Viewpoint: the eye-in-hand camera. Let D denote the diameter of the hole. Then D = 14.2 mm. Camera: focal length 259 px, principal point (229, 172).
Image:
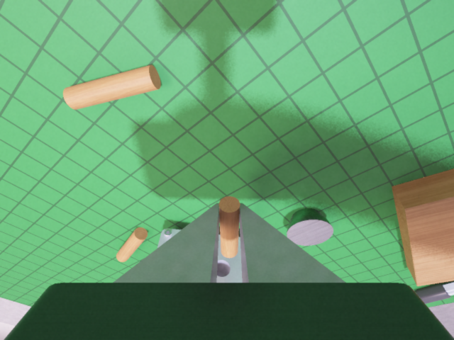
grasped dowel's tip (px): (229, 250)
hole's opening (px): (221, 268)
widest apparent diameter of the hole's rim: 18 px
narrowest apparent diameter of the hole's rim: 17 px
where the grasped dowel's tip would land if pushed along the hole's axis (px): (224, 266)
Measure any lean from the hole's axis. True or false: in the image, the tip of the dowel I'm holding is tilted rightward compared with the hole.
True
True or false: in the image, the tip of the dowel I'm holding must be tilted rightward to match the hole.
False
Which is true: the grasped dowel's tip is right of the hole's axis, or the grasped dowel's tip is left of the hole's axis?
right
